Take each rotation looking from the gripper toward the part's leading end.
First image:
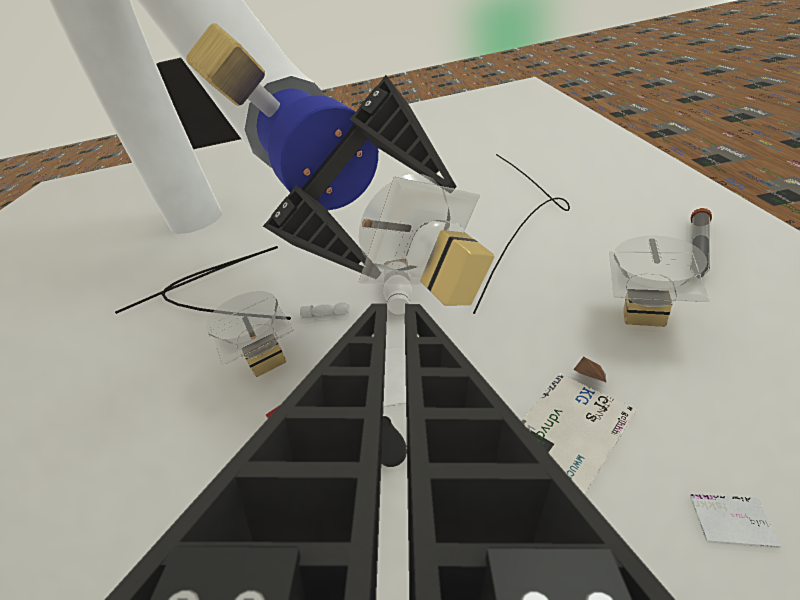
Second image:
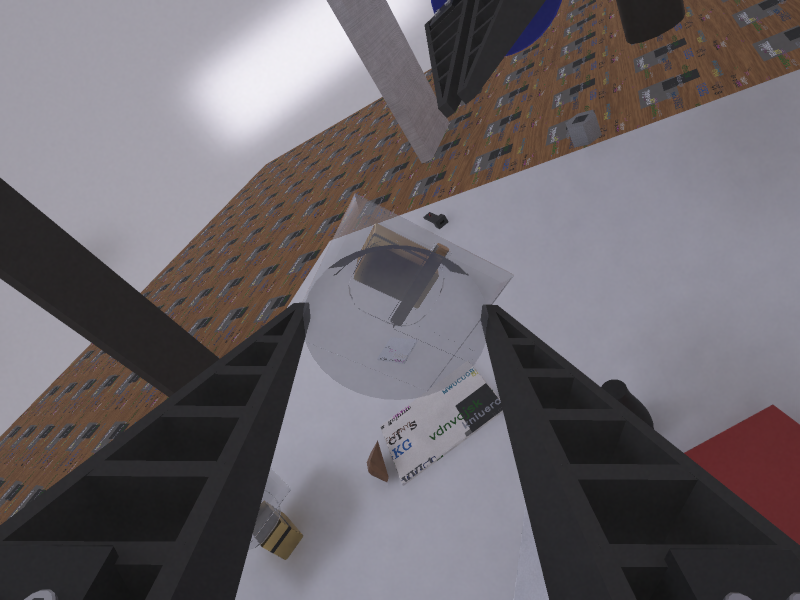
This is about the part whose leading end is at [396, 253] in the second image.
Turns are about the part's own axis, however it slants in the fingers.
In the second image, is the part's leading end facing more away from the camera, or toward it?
away
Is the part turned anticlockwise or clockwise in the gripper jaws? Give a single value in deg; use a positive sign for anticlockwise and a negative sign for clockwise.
-27.2
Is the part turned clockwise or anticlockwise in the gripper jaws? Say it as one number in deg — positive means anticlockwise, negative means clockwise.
-27.2
